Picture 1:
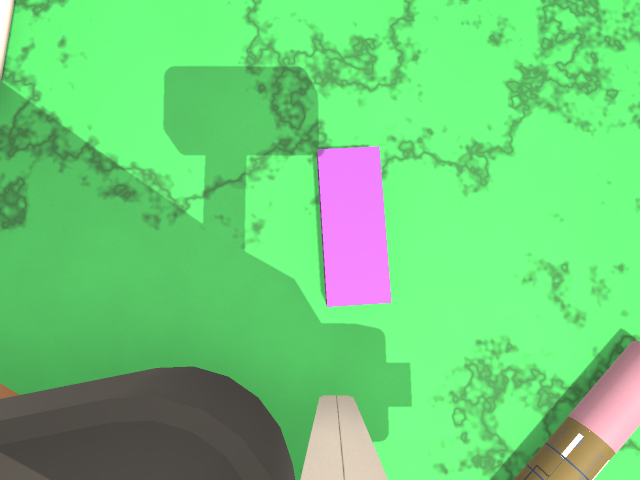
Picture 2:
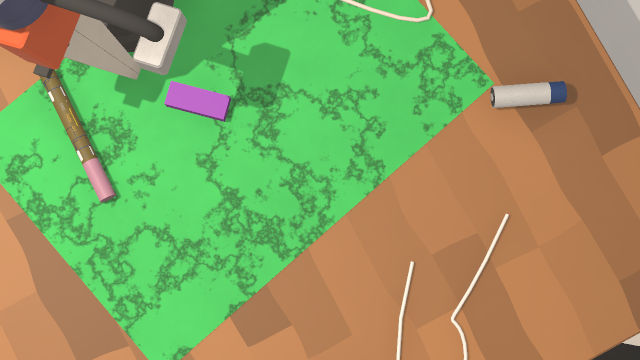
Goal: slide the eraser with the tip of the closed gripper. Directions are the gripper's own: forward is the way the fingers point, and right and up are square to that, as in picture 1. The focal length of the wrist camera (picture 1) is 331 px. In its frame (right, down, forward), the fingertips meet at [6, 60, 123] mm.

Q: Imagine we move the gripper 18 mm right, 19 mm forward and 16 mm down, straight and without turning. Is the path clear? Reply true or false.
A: false

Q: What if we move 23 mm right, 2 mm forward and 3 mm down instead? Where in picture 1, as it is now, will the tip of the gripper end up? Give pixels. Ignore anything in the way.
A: [396, 407]
